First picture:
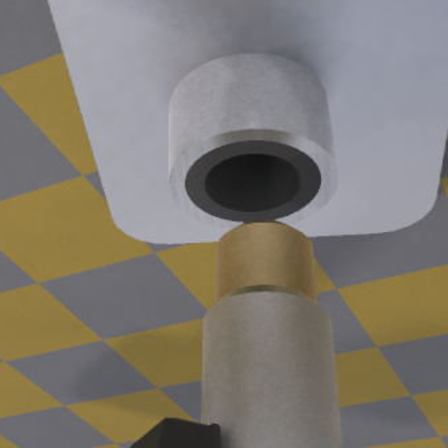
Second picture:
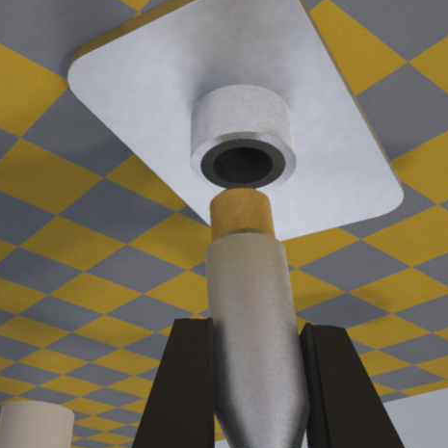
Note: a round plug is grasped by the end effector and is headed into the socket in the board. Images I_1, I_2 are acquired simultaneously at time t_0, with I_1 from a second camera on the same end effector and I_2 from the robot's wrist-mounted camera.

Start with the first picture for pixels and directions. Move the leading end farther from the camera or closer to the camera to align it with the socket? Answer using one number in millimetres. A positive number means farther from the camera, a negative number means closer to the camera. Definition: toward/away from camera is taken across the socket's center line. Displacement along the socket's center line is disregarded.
-0.9

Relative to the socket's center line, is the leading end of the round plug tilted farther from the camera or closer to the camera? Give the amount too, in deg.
2° farther

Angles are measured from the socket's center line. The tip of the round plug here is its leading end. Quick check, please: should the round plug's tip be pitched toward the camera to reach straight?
Yes

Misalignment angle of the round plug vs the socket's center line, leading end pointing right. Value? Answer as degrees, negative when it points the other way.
2

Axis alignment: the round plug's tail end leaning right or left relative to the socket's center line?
Left

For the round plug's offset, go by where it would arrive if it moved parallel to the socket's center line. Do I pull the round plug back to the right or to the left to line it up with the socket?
left

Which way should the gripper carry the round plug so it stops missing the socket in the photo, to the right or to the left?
It should carry it to the left.
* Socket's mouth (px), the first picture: [252, 183]
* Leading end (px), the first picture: [263, 239]
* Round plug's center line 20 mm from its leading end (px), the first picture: [268, 367]
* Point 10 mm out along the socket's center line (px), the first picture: [256, 239]
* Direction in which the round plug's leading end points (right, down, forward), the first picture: [0.09, -0.74, 0.67]
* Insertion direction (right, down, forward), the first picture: [0.06, -0.75, 0.66]
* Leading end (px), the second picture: [238, 197]
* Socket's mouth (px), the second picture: [242, 165]
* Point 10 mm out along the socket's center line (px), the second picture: [244, 200]
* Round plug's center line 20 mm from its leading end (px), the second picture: [247, 279]
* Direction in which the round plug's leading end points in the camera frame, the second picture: [0.01, -0.75, 0.66]
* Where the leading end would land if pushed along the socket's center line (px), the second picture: [237, 165]
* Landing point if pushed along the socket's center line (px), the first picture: [259, 186]
